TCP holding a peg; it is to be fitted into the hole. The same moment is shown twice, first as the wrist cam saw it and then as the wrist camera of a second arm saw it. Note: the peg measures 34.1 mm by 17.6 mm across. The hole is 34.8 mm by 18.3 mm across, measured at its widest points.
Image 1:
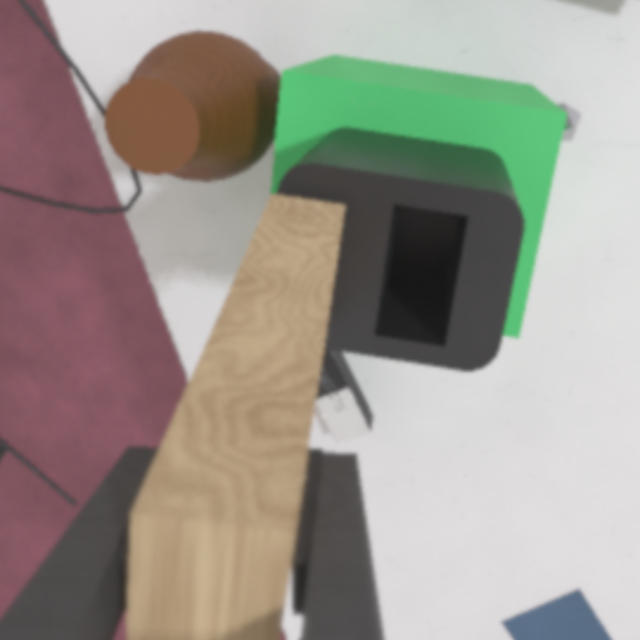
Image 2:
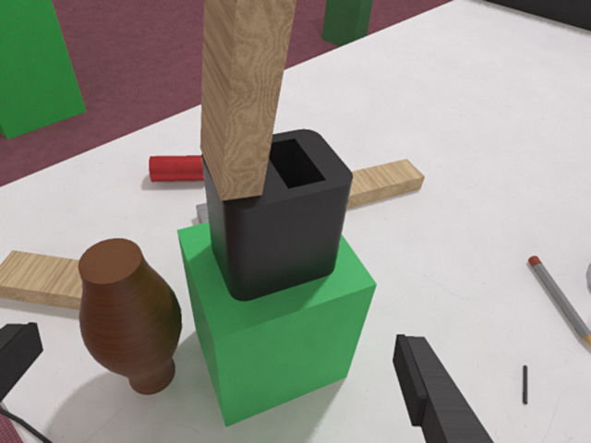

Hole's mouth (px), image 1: (420, 277)
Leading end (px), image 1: (299, 264)
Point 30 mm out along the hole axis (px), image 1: (414, 323)
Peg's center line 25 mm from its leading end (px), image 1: (287, 311)
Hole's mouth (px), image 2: (291, 161)
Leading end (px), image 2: (229, 170)
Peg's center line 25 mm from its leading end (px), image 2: (234, 121)
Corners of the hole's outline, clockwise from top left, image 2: (259, 144), (294, 138), (326, 180), (288, 189)
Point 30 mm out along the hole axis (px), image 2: (295, 102)
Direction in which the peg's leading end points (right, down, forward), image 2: [-0.18, 0.67, 0.72]
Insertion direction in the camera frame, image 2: [-0.06, 0.72, 0.70]
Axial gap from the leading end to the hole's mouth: 2.9 mm
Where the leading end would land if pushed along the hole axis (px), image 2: (230, 175)
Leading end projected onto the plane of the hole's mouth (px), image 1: (302, 261)
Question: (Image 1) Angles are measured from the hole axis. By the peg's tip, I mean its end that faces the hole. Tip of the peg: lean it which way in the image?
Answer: Right
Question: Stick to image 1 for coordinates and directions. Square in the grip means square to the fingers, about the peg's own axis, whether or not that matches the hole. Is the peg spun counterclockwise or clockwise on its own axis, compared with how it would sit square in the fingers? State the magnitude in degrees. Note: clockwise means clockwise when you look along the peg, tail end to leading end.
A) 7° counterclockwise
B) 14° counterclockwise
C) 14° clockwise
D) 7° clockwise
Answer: D
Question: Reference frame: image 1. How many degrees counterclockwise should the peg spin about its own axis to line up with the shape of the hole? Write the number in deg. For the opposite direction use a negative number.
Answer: 1
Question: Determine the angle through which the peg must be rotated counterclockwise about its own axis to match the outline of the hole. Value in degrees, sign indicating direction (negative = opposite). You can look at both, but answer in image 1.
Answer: 1
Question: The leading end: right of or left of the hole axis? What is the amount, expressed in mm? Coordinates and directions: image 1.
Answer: 28.9 mm left
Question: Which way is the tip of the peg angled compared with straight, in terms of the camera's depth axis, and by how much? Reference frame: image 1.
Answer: Toward the camera, 4°
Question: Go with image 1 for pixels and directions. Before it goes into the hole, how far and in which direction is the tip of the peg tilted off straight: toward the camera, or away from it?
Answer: 4° toward the camera
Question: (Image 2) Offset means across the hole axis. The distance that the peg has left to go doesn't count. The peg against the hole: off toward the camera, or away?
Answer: toward the camera
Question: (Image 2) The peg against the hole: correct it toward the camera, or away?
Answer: away
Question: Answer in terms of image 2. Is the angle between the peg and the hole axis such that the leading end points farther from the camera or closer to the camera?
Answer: Farther
